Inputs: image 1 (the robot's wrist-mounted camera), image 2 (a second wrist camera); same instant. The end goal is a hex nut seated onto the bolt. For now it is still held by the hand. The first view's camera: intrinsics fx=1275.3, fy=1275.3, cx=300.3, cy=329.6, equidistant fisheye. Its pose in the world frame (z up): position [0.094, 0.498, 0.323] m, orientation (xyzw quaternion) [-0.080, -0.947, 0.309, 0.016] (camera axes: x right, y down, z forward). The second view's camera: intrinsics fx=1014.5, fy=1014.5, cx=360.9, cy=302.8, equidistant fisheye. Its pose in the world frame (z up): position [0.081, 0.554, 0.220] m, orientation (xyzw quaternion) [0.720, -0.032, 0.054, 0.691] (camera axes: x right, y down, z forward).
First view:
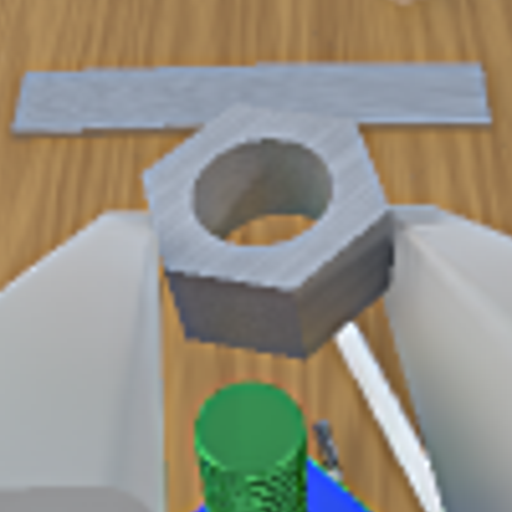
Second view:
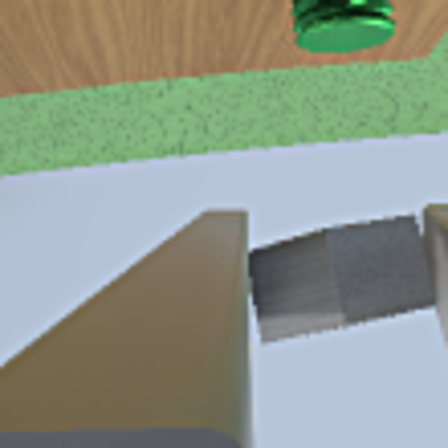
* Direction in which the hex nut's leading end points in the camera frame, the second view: [-0.21, -0.98, 0.03]
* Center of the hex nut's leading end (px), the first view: (277, 265)
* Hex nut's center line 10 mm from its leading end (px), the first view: (266, 211)
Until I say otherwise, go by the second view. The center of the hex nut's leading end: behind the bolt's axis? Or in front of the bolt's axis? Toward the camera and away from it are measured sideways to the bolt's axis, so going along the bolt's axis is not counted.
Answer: Behind
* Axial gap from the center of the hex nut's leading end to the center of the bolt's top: 29.5 mm
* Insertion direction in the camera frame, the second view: [-0.12, -0.99, 0.04]
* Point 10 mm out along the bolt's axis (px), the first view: (245, 385)
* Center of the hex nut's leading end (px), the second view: (332, 237)
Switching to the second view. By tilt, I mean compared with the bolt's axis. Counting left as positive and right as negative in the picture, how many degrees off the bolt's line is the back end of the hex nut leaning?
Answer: -5°
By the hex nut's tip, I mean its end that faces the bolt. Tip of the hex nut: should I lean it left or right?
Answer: Right.
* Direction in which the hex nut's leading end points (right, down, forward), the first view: [0.11, 0.58, 0.81]
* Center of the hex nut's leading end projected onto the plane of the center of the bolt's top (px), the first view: (284, 398)
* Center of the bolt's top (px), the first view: (249, 425)
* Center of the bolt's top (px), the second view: (345, 39)
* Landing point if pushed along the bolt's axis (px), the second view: (310, 50)
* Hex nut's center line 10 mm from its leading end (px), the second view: (346, 301)
